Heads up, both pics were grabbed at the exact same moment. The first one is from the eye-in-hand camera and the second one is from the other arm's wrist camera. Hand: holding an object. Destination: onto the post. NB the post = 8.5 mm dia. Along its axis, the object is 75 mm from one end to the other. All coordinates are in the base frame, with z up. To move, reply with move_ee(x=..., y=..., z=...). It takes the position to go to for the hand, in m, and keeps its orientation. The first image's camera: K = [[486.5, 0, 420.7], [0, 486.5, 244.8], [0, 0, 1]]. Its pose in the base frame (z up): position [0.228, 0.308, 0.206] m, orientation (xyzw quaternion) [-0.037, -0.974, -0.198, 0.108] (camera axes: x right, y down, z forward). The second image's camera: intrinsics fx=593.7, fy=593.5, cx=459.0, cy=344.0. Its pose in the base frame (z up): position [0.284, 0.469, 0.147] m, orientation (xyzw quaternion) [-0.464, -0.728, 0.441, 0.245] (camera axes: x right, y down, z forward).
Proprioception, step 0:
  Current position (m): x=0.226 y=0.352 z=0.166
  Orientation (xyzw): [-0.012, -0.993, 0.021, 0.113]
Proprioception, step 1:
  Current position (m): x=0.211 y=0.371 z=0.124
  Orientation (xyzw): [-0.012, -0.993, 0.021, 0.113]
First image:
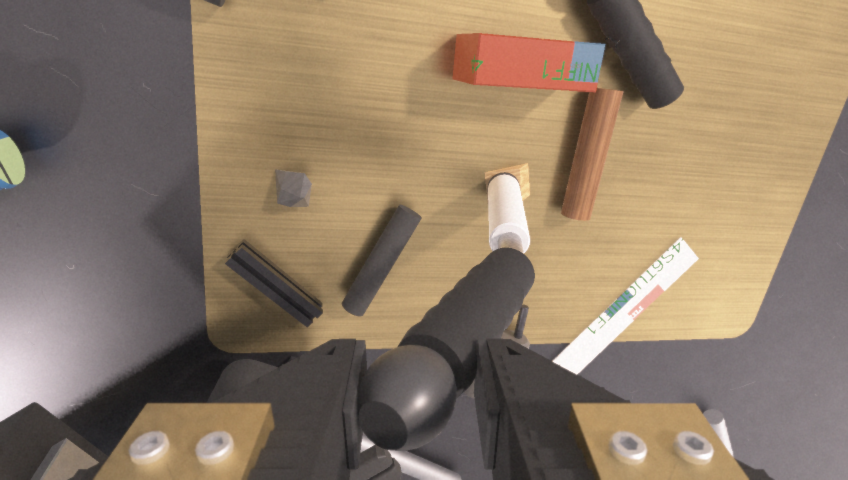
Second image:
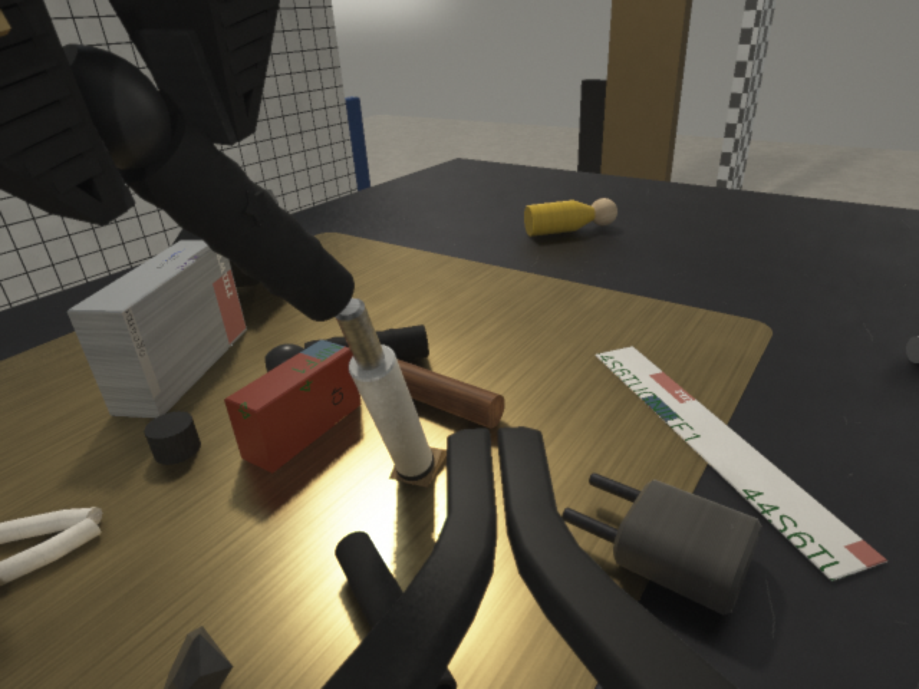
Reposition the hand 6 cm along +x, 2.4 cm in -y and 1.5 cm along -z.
move_ee(x=0.271, y=0.347, z=0.109)
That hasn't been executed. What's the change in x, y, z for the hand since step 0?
x=-0.015 y=0.019 z=-0.042
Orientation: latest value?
[-0.012, -0.993, 0.021, 0.113]
